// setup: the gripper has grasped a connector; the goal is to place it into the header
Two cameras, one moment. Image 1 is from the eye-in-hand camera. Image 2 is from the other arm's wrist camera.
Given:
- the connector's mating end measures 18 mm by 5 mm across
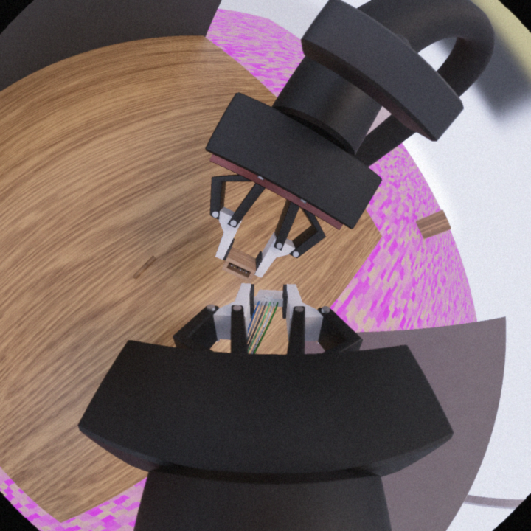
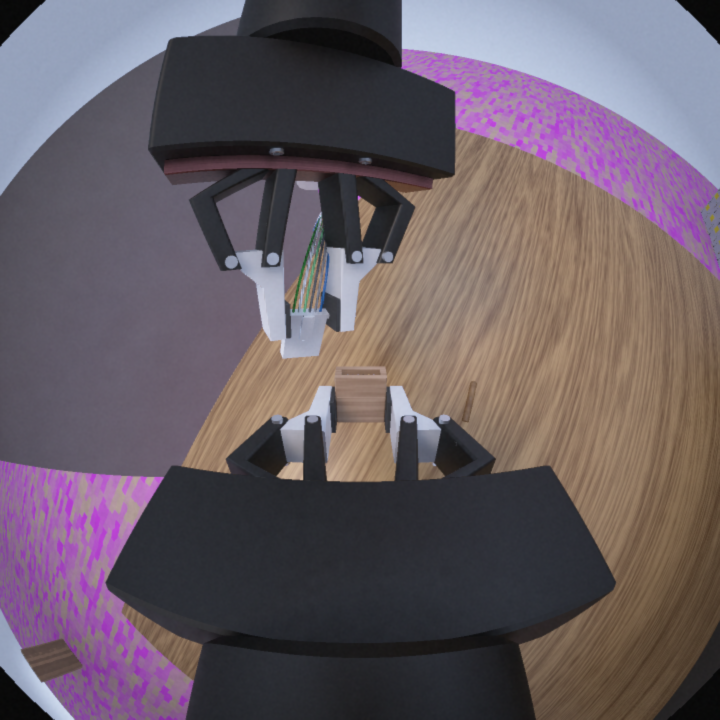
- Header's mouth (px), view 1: (238, 270)
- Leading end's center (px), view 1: (271, 293)
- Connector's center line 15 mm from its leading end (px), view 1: (269, 298)
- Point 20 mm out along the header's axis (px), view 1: (236, 282)
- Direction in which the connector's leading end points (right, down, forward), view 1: [0.10, -0.12, 0.99]
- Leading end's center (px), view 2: (299, 354)
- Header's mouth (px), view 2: (360, 372)
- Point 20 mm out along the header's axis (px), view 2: (360, 333)
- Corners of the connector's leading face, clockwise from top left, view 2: (280, 352), (315, 349), (318, 356), (282, 359)
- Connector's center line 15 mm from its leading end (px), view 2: (304, 328)
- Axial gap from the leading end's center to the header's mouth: 8.2 mm
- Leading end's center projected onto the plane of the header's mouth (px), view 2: (301, 369)
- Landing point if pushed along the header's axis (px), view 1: (270, 288)

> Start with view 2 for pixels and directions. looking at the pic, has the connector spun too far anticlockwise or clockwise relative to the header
anticlockwise

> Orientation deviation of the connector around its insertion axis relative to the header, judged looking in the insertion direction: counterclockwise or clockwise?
counterclockwise

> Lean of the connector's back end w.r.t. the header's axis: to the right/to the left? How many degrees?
13° right

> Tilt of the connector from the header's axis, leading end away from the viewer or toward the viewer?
Away

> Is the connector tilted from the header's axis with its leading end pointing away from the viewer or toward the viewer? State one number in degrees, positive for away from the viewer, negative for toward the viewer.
+12

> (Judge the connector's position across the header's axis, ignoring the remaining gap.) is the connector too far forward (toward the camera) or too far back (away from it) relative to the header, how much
too far back, 6.3 mm

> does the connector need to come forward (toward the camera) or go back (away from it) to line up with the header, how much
forward, 6.3 mm

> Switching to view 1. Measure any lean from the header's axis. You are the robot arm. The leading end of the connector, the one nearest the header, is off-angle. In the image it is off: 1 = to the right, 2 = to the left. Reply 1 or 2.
1

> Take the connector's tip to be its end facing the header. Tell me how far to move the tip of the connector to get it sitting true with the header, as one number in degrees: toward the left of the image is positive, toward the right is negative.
9°

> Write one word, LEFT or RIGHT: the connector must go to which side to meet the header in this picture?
LEFT

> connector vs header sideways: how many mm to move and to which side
25.0 mm, left
